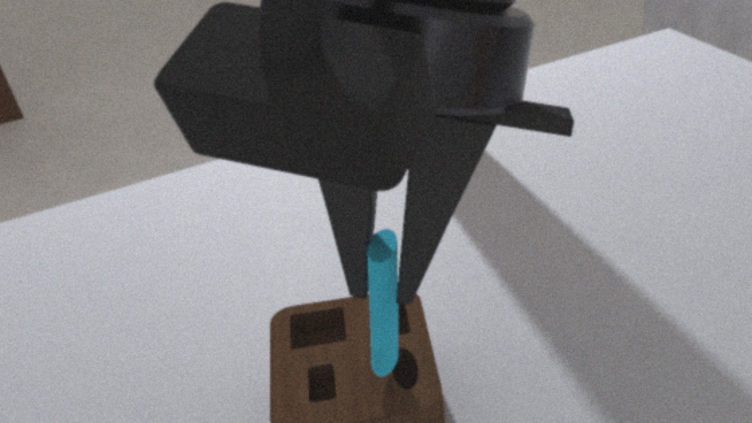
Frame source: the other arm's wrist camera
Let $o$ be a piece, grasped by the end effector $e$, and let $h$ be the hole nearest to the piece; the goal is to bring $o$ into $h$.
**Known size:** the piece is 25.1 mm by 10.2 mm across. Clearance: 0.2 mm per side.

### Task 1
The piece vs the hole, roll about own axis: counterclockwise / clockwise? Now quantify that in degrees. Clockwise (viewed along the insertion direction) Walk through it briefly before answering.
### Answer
Across its tip, its midline runs from [372, 356] to [397, 357]
Matched to the hole, that would run from [372, 358] to [397, 355]
So it's rolled about 14° clockwise
Final answer: Clockwise, 14 degrees
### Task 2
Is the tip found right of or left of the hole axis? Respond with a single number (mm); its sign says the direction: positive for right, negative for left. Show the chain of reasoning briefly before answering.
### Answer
Tip at [385, 356], hole at [404, 368]
Gap along the axis ≈ 9.3 mm
Pushed straight in, it lands at [387, 373]
Its miss has a component of 17.5 px left
Scale that way ≈ 2.46 px/mm
Offset = 17.5 / 2.46 = 7.1 mm
Final answer: -7.1
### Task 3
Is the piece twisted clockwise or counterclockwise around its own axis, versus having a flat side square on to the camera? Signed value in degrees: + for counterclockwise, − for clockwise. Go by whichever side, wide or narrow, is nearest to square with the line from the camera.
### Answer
-9
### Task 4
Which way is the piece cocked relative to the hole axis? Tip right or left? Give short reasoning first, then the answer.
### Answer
Tip at [385, 356]
50 mm back along its center line: [382, 249]
If it were straight, that would be at [368, 256]
The difference has a component of 14.9 px right
At about 2.79 px/mm, that's 14.9 / 2.79 = 5.3 mm
Its rear end leans asin(5.3 / 50) = 6° that way, so its tip points left
Final answer: Left
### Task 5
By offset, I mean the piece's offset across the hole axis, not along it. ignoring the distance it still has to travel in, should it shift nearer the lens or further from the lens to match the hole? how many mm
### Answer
further from the lens, 1.5 mm
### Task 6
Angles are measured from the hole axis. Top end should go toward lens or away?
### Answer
toward
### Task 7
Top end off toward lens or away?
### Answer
away
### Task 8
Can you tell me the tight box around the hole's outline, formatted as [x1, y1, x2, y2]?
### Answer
[391, 348, 418, 389]
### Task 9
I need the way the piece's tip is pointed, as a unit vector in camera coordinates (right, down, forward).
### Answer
[-0.09, 0.82, 0.56]
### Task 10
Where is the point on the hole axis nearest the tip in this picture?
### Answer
[402, 351]
